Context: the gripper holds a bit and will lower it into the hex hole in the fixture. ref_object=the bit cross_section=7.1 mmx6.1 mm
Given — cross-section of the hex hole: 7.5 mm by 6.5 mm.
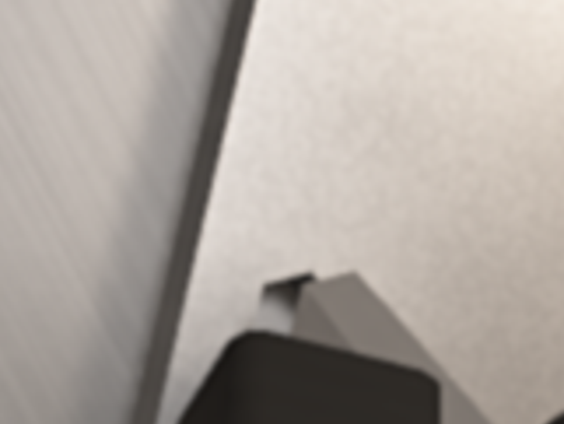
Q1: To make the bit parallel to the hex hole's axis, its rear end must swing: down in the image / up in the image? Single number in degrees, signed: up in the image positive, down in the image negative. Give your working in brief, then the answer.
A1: Tip at x=338, y=318
10 mm back along its center line: x=373, y=363
If it were straight, that would be at x=383, y=315
The difference has a component of 47.9 px down in the image
At about 16.25 px/mm, that's 47.9 / 16.25 = 2.9 mm
Its rear end leans asin(2.9 / 10) = 17° that way, so its tip points up in the image
Final answer: 17
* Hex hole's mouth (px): x=299, y=321

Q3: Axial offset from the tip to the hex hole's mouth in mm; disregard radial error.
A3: Hard to tell when looking along the axis: probably 2 to 16 mm. A side view would settle it.
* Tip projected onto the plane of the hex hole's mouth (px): x=299, y=321
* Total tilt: 17°
